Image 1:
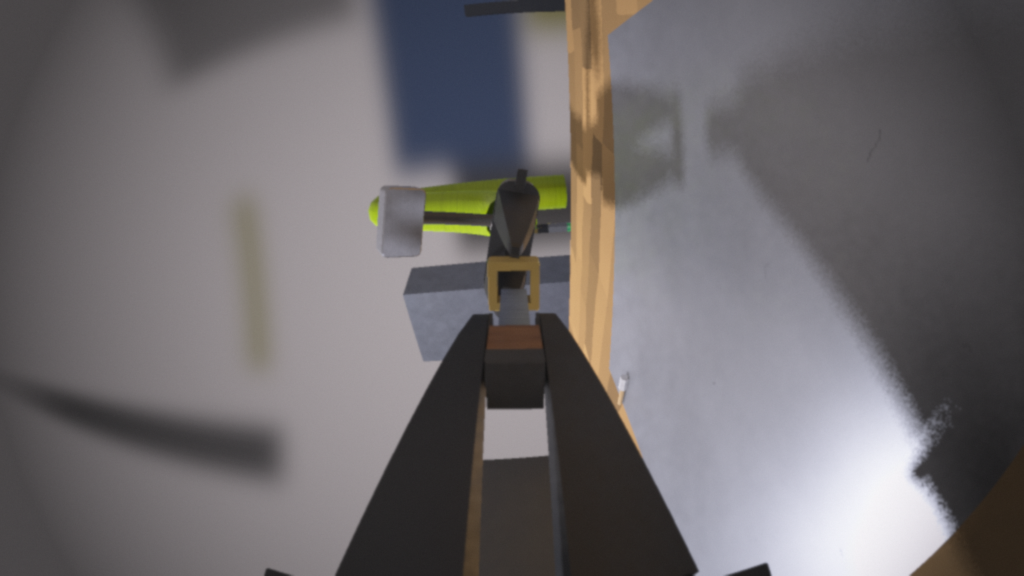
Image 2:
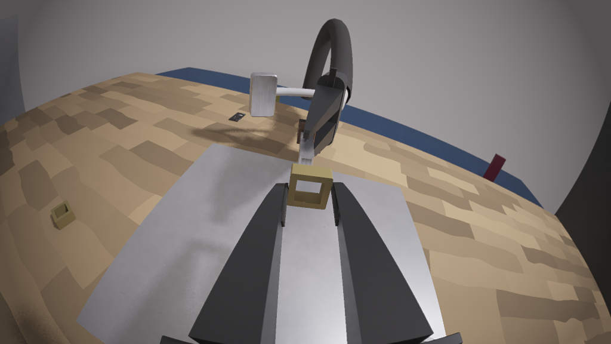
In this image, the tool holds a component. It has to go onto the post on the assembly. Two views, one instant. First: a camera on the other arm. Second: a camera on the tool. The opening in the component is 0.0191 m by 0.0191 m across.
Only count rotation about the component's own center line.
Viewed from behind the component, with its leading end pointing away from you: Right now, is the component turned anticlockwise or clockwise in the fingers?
clockwise

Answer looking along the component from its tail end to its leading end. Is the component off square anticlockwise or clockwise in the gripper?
clockwise

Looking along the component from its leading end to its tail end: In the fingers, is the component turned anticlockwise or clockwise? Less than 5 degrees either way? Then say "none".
anticlockwise

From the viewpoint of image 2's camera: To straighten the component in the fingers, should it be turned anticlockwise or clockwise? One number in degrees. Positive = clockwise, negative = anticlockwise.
-10

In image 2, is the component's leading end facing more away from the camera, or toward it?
away
